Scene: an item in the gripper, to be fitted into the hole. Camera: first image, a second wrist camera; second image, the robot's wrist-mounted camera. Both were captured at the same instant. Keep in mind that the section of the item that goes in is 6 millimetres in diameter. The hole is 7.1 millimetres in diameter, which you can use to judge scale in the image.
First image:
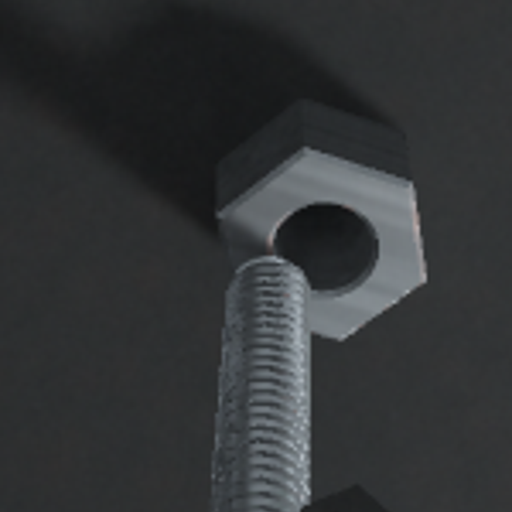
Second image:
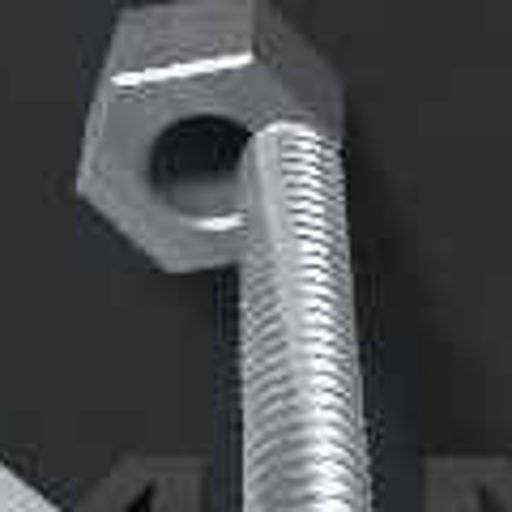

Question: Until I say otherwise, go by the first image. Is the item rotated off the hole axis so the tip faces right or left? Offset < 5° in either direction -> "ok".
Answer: ok
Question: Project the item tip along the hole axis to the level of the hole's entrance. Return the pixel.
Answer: (269, 287)
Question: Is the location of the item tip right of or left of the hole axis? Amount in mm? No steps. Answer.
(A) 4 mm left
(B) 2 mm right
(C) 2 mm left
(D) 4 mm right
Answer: A
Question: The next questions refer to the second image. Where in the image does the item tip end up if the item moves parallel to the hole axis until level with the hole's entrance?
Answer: (290, 160)
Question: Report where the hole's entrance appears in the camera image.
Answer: (208, 172)
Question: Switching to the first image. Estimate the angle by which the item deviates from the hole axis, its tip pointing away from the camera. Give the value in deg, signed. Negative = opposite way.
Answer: -0.9
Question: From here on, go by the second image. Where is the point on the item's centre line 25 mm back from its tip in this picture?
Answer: (304, 443)
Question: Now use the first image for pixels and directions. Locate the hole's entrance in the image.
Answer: (322, 250)
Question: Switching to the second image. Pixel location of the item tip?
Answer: (290, 163)
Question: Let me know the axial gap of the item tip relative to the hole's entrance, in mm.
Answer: 0 mm
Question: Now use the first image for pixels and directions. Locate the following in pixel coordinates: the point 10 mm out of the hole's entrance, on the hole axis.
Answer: (328, 328)
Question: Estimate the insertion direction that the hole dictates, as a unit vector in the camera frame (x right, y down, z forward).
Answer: [0.00, -0.60, 0.80]
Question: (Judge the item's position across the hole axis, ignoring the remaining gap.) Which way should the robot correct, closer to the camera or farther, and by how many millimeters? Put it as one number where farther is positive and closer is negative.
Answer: -3 mm
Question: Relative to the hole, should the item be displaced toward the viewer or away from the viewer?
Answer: Toward the viewer
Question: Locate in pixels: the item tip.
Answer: (269, 289)
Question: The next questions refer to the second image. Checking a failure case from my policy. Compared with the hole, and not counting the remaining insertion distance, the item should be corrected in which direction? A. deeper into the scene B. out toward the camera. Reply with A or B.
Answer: A
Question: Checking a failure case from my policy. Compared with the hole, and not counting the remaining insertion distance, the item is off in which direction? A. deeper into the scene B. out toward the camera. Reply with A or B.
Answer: B
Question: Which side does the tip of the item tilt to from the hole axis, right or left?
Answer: left
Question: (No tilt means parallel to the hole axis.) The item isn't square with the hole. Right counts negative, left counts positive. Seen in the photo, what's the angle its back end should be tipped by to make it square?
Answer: 2.1°
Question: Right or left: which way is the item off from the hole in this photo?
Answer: It's off to the right.
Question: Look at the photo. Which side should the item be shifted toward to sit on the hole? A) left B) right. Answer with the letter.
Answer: A
